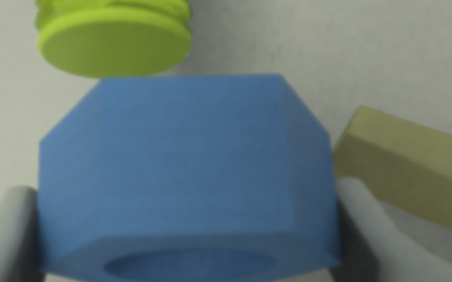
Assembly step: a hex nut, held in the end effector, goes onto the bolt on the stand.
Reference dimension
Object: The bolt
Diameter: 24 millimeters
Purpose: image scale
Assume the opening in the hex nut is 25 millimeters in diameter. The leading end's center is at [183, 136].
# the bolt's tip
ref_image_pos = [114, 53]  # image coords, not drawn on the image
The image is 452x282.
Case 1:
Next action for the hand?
Swing the hex nut's rear end 7° away from the camera, pivoting on its leading end. Shift the hex nut 10 mm left and 4 mm toward the camera. Then push it straight on.
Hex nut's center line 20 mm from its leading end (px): [189, 264]
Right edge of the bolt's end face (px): [187, 51]
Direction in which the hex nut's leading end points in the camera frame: [-0.02, -0.96, 0.27]
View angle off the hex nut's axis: 67°
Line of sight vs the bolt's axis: 67°
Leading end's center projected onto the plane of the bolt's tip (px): [181, 62]
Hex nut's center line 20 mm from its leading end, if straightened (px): [188, 267]
